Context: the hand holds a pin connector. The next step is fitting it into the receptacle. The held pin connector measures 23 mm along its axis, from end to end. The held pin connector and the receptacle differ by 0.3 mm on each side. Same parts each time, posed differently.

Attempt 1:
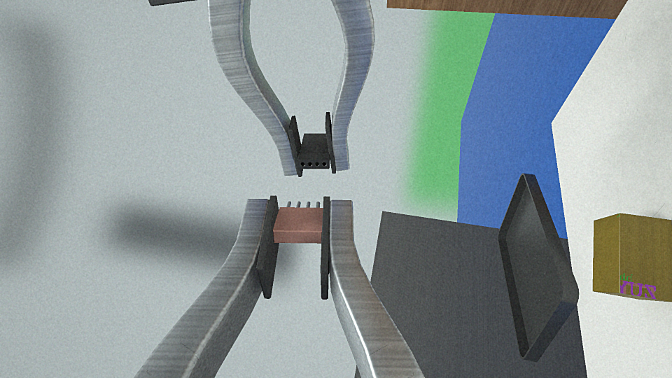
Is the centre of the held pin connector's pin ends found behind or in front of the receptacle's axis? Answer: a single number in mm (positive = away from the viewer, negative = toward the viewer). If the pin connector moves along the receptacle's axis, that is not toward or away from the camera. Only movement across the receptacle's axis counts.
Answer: -5
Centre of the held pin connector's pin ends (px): (303, 203)
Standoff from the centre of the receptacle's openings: 47 mm

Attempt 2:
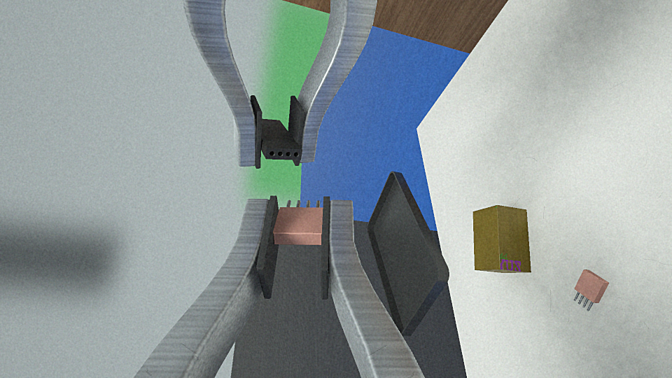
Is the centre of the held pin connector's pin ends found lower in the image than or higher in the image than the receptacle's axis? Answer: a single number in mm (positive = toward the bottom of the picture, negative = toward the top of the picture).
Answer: 6
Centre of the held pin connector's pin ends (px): (303, 201)
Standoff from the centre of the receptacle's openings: 29 mm

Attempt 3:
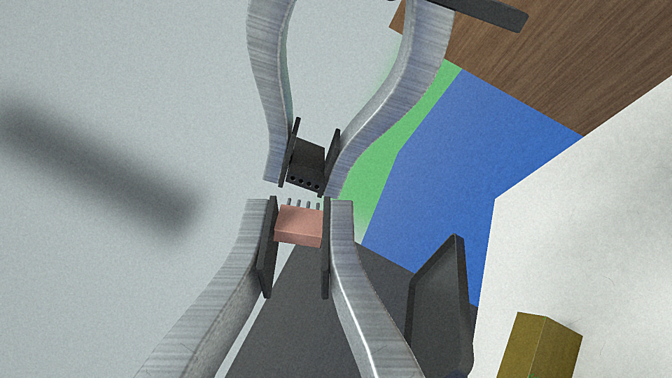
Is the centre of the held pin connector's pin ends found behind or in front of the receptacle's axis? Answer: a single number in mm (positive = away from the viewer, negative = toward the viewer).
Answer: -2
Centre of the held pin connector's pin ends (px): (303, 201)
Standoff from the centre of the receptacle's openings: 18 mm

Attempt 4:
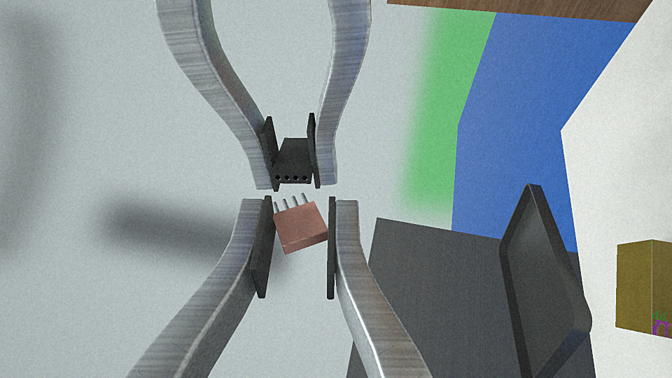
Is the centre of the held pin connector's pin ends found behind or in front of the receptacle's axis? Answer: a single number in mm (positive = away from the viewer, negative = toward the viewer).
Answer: 2
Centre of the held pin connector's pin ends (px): (288, 198)
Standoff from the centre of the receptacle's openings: 13 mm

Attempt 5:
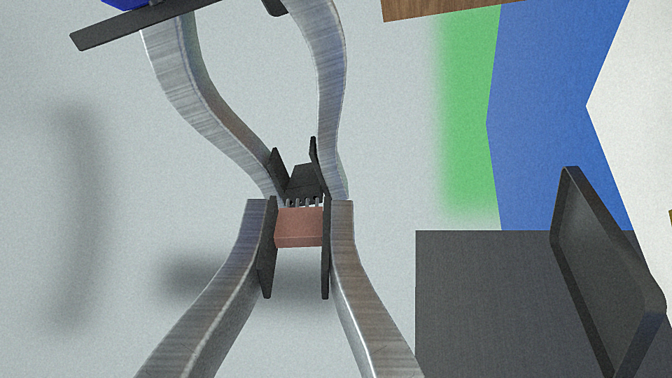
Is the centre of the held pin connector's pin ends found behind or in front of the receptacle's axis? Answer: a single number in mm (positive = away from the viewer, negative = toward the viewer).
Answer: -7
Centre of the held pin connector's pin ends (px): (302, 199)
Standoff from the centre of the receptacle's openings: 13 mm

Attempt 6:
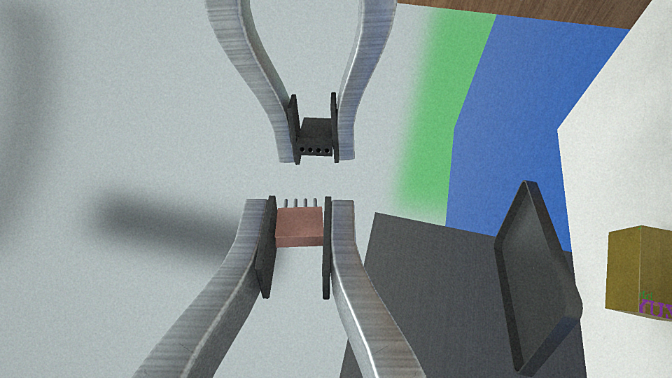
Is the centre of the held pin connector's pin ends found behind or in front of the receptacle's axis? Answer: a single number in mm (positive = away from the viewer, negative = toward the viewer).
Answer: 9
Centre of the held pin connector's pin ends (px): (300, 199)
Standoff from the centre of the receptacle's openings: 28 mm
